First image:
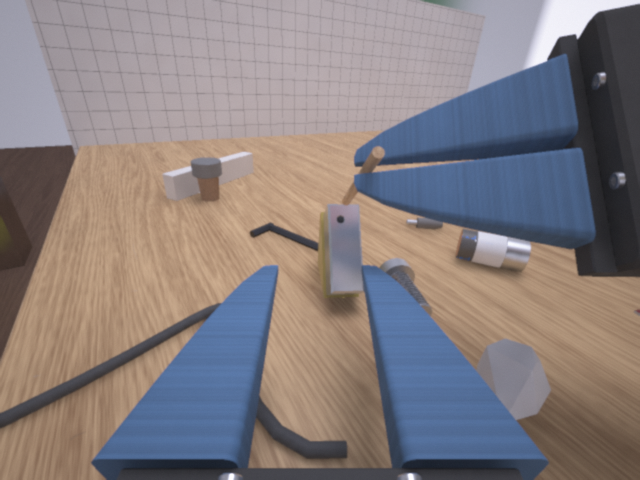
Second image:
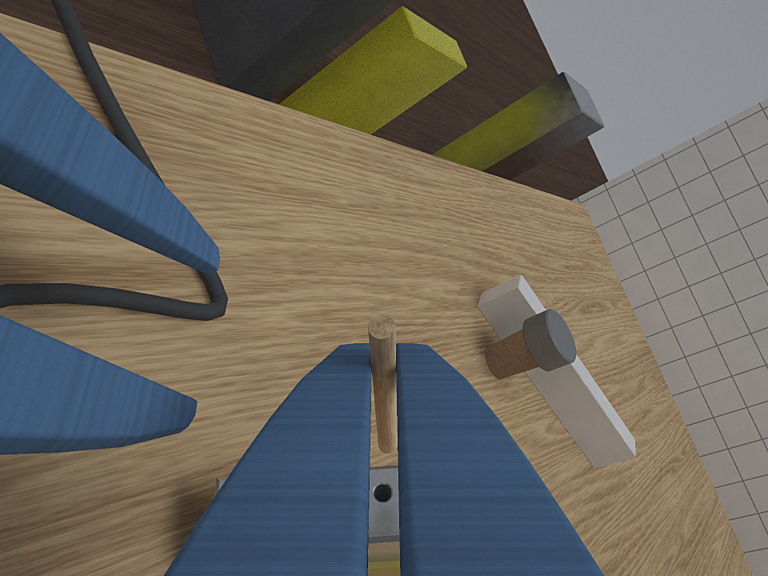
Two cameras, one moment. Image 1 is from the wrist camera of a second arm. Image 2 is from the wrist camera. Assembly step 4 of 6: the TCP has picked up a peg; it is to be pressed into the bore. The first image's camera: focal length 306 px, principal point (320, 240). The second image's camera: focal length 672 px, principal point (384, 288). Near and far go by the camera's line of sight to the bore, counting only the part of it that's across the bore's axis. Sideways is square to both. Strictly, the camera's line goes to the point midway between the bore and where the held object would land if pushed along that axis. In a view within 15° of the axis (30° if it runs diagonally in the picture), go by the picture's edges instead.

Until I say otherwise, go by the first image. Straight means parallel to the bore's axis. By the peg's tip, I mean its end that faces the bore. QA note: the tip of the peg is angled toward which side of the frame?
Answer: Left

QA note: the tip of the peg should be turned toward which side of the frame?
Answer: Right

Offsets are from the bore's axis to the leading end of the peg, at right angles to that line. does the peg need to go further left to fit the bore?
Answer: no

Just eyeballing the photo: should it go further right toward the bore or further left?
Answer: It should go further right.
